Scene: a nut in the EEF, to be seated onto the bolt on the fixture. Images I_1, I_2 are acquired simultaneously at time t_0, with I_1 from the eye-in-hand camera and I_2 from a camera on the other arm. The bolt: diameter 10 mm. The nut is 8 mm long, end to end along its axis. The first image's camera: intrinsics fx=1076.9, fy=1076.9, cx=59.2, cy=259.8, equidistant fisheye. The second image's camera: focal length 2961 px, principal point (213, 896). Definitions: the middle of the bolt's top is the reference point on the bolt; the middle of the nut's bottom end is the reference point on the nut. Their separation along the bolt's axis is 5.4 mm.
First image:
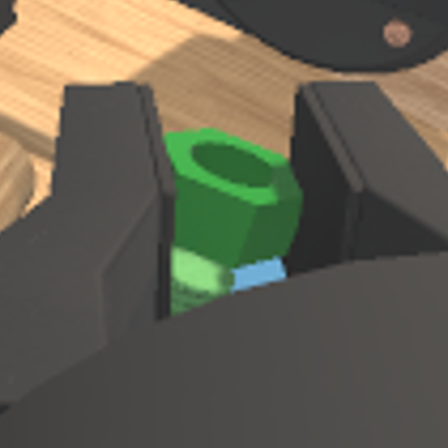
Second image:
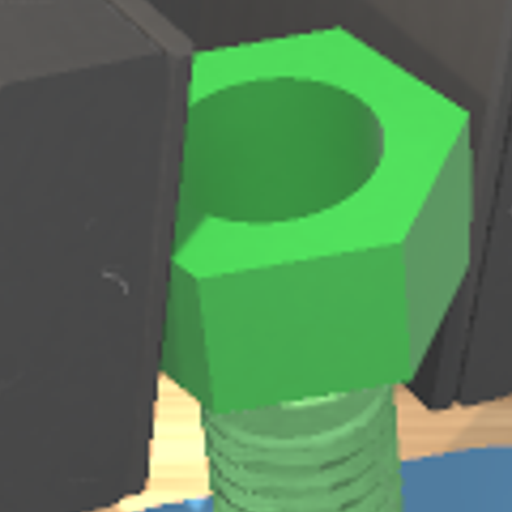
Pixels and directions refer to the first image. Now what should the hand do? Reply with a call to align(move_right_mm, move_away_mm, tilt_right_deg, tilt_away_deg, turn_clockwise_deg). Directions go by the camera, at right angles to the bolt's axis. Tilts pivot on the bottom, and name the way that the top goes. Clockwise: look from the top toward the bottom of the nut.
align(0.0, -0.1, 0, 0, 0)
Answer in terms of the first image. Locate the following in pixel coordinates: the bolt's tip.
(197, 266)
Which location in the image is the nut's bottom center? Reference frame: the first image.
(211, 227)
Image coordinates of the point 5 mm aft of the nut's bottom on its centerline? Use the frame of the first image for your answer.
(224, 190)
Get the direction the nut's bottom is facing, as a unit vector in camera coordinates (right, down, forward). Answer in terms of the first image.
[-0.24, 0.83, 0.51]
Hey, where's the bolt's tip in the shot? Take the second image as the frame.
(293, 374)
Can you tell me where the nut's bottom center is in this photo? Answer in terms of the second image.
(285, 291)
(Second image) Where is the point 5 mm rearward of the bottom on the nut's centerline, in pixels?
(277, 209)
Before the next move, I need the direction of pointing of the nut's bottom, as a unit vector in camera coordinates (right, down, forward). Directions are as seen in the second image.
[0.10, 0.61, 0.79]
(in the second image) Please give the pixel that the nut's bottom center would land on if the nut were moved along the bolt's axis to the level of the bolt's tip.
(294, 375)
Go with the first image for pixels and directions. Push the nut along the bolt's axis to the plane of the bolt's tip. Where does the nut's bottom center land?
(197, 265)
